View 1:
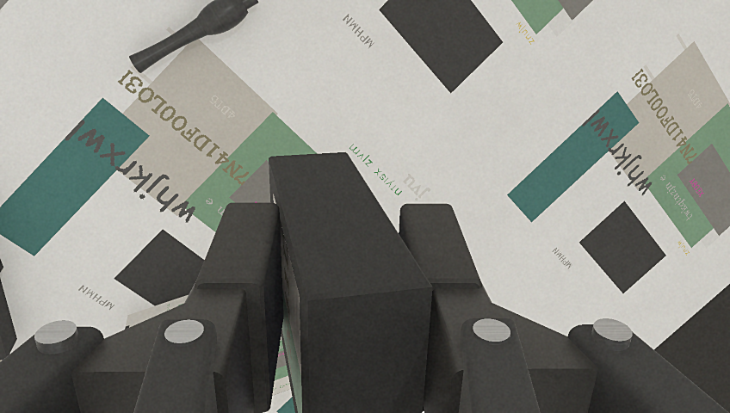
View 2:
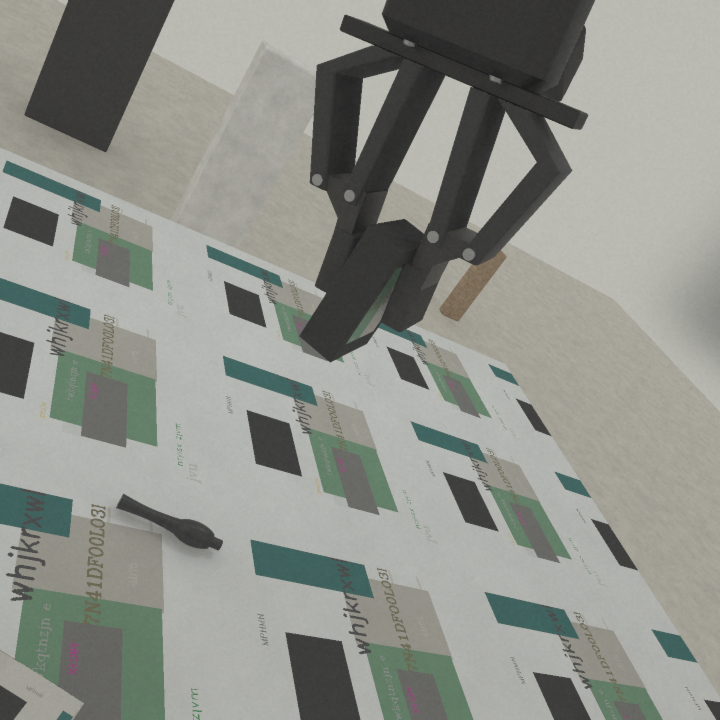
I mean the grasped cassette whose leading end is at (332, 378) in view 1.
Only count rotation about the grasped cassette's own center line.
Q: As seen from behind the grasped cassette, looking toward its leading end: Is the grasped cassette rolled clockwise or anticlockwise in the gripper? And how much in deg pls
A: Anticlockwise, 11°
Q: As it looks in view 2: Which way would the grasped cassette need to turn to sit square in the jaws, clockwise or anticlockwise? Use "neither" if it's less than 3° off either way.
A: Anticlockwise
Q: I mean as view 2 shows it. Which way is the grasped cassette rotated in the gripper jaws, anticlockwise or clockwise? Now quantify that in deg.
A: Clockwise, 11°
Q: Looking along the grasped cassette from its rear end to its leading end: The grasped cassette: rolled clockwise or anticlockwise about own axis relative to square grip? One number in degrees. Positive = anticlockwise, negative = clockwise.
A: +11
